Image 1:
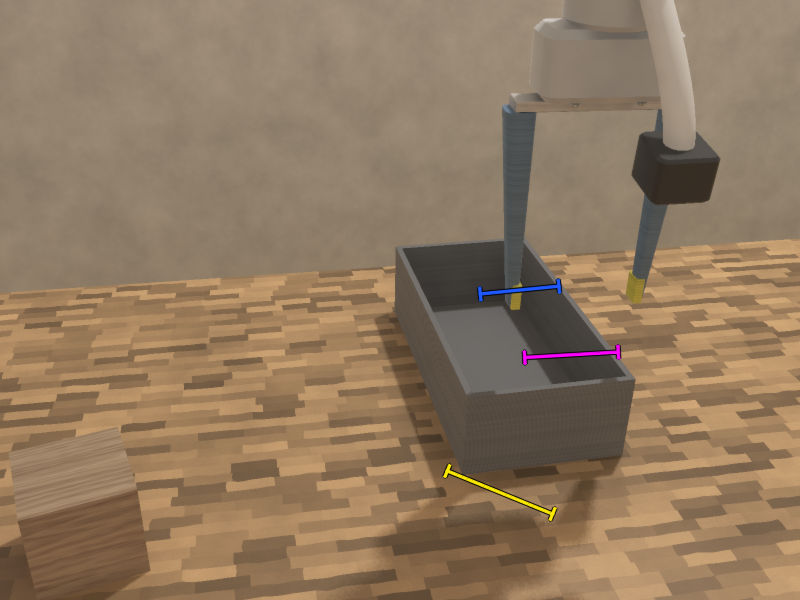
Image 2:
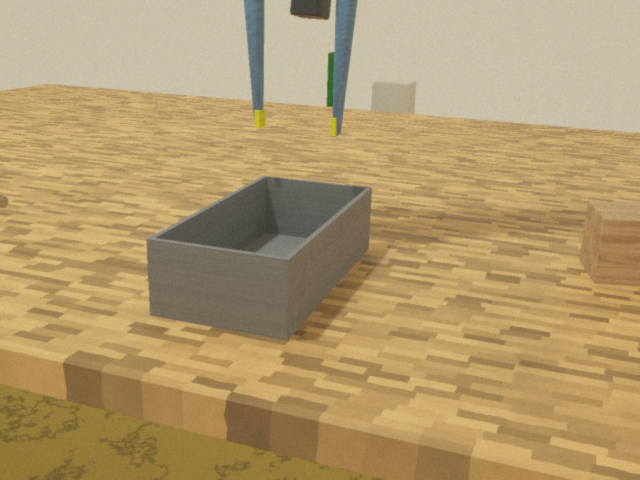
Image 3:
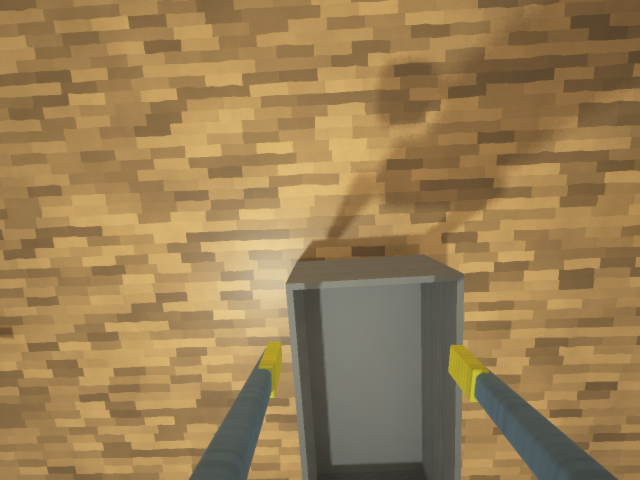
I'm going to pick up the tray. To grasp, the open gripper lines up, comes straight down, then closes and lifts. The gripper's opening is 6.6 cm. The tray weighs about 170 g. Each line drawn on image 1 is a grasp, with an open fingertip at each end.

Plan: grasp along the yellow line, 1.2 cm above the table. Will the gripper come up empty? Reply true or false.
true
